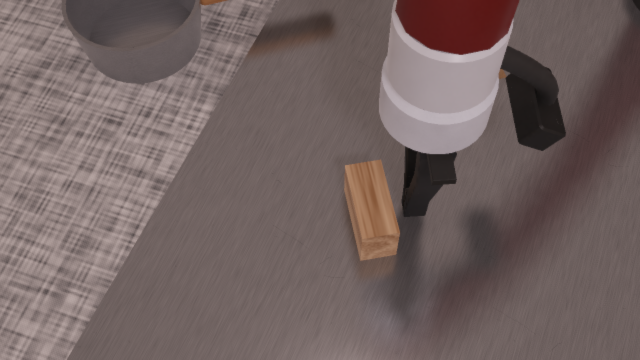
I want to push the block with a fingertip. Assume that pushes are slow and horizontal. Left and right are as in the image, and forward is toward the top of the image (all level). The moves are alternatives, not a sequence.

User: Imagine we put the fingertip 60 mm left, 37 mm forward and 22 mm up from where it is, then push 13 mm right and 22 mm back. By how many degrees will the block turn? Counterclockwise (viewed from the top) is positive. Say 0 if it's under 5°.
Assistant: 0

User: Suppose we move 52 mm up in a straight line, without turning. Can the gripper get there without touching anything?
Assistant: Yes

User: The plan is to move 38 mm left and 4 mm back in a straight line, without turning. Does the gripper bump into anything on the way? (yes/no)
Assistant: yes

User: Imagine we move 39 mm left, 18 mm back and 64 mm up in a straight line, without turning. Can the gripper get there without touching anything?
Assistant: No.
